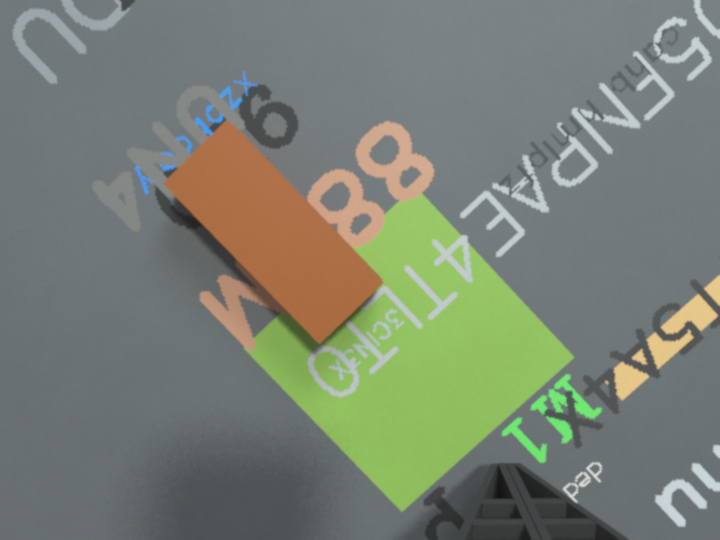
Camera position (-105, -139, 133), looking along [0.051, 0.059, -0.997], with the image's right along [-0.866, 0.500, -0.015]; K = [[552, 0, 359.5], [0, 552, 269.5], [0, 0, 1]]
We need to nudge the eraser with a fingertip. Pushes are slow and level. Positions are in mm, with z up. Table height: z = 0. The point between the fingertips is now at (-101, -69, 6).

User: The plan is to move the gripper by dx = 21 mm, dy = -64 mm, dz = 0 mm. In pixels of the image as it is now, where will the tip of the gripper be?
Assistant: (290, 302)

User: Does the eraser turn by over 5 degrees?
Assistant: Yes
